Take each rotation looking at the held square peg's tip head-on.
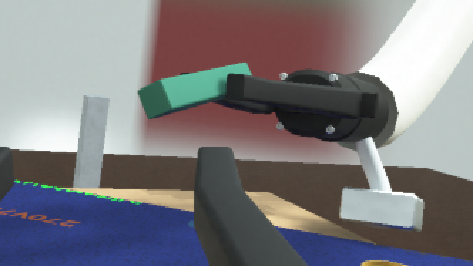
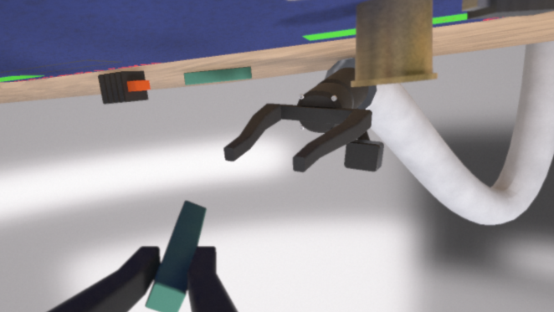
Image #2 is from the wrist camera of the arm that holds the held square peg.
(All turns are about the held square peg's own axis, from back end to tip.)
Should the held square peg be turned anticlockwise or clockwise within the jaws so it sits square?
clockwise
